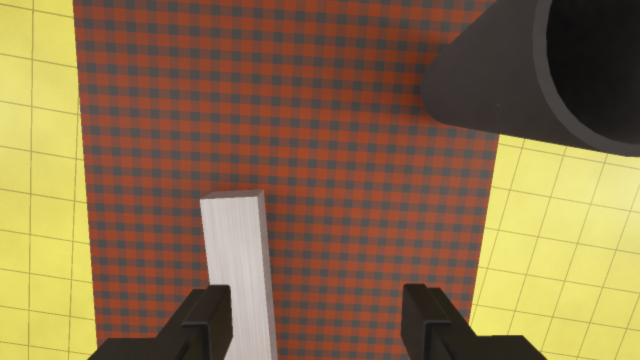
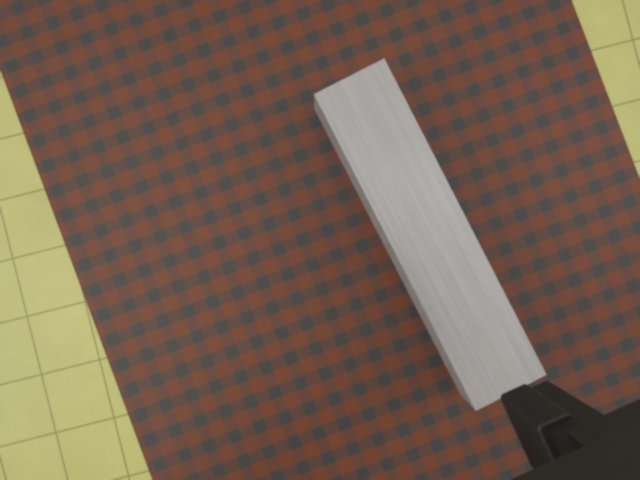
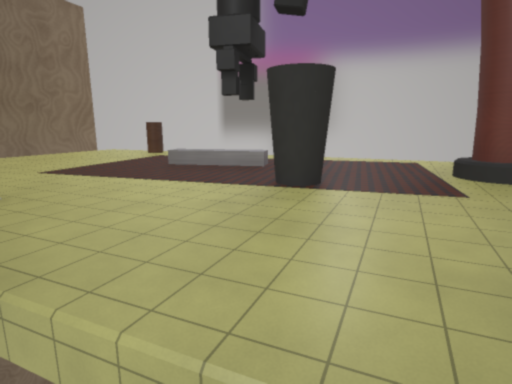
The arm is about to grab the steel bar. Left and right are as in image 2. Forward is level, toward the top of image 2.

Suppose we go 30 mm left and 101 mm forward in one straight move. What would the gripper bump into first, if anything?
Nothing
